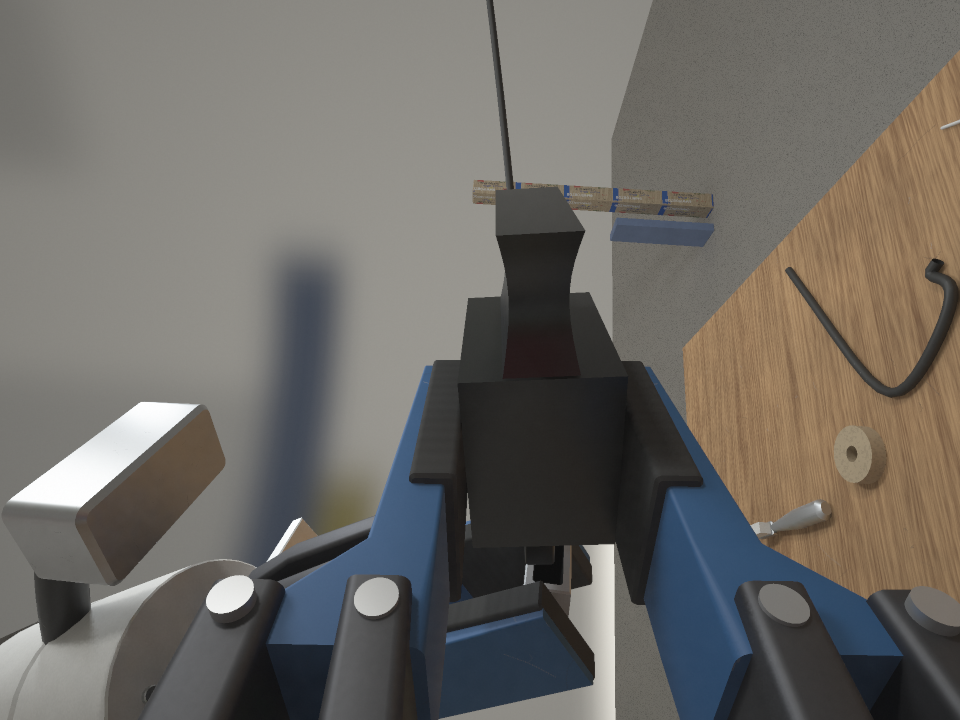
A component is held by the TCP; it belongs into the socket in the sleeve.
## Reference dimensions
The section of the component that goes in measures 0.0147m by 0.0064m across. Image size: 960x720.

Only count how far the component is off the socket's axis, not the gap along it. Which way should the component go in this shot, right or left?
It should go right.
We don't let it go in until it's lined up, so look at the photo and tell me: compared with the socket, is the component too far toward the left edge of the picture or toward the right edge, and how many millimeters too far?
Toward the left edge, 3.0 mm
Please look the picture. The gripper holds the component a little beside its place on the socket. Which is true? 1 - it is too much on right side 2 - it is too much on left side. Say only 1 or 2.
2
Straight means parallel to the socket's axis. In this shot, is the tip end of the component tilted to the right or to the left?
It's tilted to the right.
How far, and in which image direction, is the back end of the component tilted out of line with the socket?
3° to the left
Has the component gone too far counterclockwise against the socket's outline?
Yes
